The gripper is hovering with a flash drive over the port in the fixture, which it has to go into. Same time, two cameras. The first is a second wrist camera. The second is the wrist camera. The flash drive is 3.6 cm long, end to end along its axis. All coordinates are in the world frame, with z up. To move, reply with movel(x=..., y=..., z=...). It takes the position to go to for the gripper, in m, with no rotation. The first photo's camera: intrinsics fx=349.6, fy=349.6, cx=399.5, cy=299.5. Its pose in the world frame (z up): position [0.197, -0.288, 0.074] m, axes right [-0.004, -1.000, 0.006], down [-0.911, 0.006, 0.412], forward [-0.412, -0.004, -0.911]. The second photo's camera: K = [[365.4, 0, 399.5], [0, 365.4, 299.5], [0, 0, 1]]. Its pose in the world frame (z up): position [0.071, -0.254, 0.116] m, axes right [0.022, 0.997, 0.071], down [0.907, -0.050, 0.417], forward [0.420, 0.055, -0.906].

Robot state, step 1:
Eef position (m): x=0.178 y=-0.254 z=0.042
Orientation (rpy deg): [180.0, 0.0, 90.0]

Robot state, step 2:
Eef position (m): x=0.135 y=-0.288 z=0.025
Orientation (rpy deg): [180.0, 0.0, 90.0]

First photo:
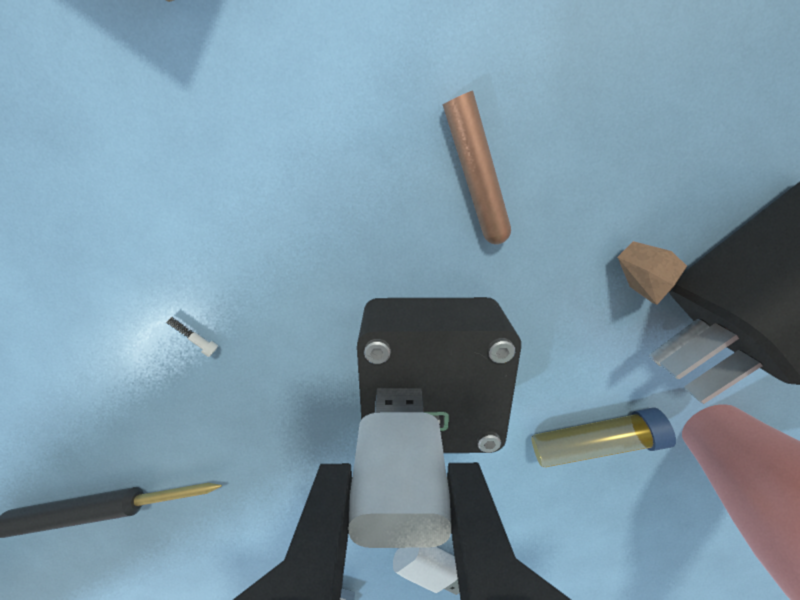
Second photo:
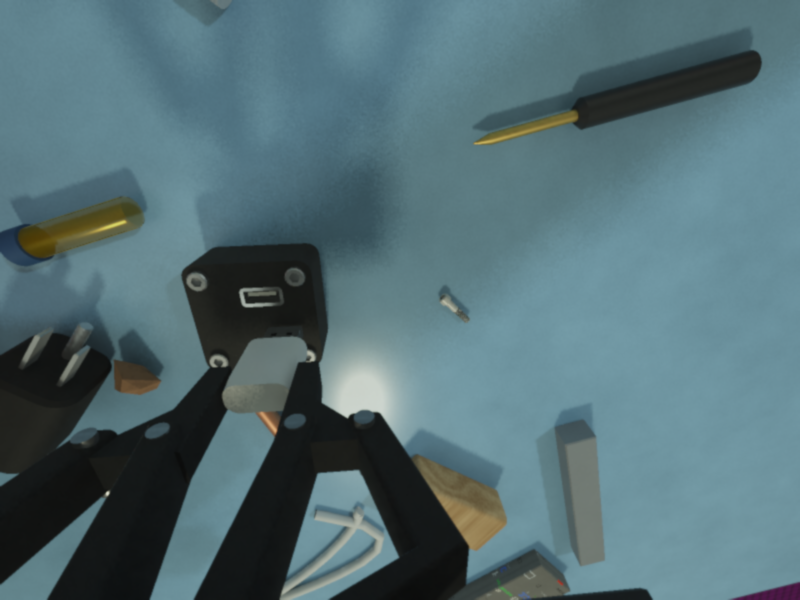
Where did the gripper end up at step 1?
x=0.178 y=-0.254 z=0.042
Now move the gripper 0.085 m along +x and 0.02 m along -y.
movel(x=0.220, y=-0.308, z=0.025)
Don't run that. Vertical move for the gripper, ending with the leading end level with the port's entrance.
movel(x=0.135, y=-0.288, z=0.022)
